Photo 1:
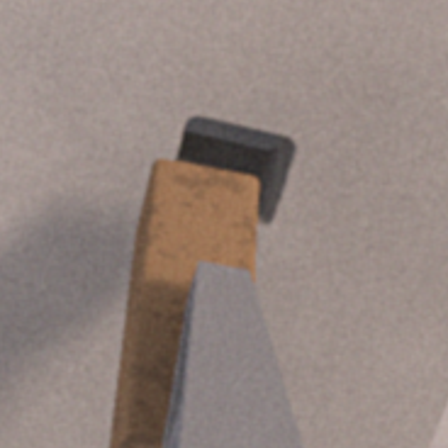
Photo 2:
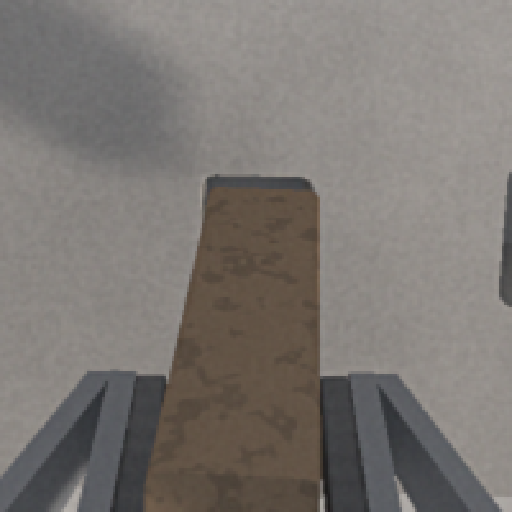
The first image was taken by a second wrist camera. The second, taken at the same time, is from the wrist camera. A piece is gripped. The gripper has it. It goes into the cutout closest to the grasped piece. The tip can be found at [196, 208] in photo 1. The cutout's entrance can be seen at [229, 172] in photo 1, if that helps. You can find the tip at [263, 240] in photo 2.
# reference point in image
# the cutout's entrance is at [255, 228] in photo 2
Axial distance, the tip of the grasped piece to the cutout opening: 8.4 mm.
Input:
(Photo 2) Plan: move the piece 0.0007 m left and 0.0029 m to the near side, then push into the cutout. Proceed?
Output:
No. That move goes the wrong way. Tilt the piece's tail end 3 degrees right and 2 degrees to the near side, pivoting on its tip. Move the piece 0.0007 m left and 0.0029 m to the far side. Then push it straight in.
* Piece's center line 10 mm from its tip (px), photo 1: [190, 275]
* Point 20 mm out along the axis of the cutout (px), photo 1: [216, 292]
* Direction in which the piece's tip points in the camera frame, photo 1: [0.10, -0.60, 0.79]
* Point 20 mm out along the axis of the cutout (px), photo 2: [255, 338]
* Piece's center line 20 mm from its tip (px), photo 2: [249, 372]
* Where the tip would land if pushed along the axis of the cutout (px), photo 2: [262, 201]
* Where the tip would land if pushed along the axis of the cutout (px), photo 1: [202, 161]

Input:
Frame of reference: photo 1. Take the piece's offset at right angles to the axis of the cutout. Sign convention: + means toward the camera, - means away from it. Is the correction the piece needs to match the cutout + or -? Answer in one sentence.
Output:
The correction is -.
